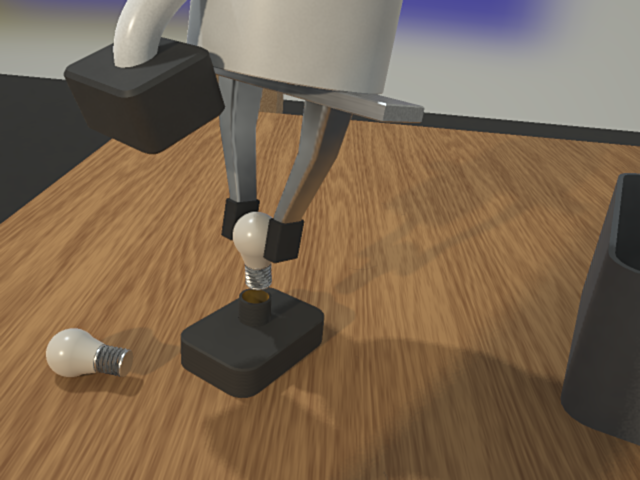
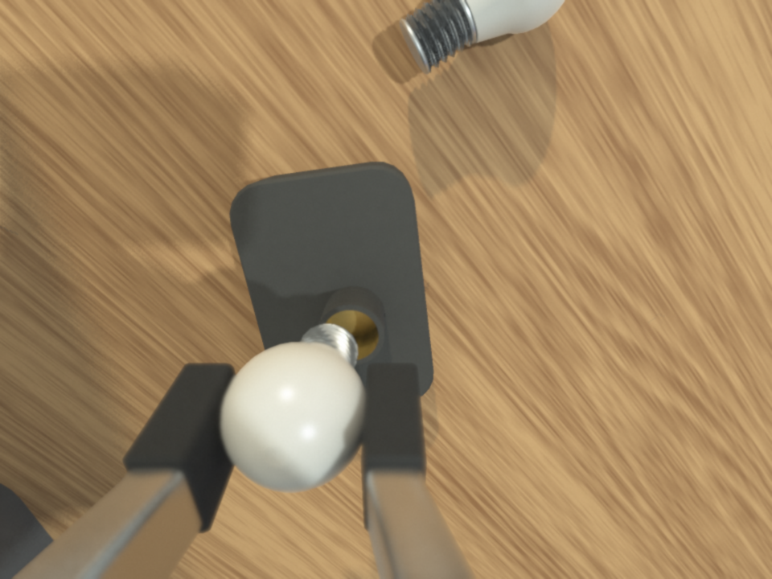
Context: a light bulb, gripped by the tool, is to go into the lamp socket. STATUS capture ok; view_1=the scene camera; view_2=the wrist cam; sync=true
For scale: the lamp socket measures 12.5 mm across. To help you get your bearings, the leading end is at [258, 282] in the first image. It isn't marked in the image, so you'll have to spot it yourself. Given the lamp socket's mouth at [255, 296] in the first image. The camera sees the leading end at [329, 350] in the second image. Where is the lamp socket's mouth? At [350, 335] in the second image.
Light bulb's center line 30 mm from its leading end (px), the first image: [256, 225]
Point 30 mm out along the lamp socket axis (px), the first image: [257, 237]
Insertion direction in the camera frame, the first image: [-0.08, 0.90, 0.43]
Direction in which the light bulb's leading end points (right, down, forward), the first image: [-0.02, 0.84, 0.55]
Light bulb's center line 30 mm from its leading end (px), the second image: [287, 433]
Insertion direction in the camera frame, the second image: [0.00, -0.36, 0.93]
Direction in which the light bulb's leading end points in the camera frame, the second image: [0.05, -0.23, 0.97]
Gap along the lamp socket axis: 9.3 mm
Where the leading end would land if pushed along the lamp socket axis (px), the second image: [334, 330]
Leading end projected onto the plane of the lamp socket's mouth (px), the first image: [258, 300]
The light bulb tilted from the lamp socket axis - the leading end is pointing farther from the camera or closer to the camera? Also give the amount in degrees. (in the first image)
Farther, 7°
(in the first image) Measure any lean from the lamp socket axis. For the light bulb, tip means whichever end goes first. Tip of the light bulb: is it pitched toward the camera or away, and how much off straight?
Away, 7°
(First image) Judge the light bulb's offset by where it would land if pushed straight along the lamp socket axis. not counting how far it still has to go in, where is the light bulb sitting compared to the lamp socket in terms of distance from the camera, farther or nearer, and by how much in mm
nearer, 3.5 mm
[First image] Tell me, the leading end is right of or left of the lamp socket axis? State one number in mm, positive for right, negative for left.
+1.3
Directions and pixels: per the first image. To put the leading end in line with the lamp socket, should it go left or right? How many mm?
Left, 1.3 mm
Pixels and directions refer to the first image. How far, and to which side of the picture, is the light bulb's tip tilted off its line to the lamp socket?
4° to the right
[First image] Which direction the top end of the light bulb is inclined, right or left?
It is inclined to the left.
